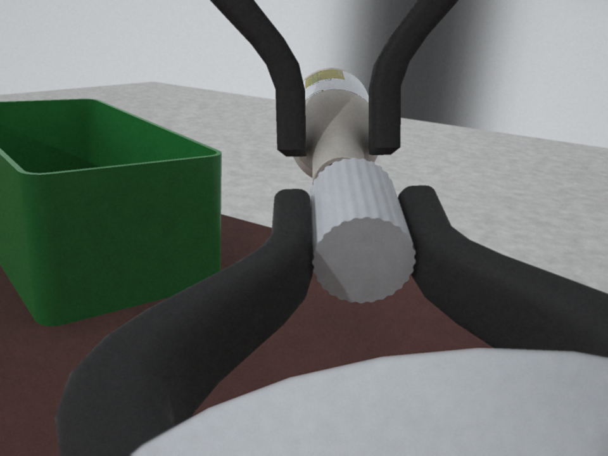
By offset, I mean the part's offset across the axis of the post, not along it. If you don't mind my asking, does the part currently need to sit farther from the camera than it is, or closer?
farther
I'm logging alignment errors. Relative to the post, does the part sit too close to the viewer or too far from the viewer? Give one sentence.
It sits too close to the viewer.
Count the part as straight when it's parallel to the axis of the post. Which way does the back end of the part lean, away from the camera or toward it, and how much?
Away from the camera, 5 degrees.
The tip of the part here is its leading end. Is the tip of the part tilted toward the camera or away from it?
toward
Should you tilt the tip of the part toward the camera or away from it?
away
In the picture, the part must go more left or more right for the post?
More left
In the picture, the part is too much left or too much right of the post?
Too much right
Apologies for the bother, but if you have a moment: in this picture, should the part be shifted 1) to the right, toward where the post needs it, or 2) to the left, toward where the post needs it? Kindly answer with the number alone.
2
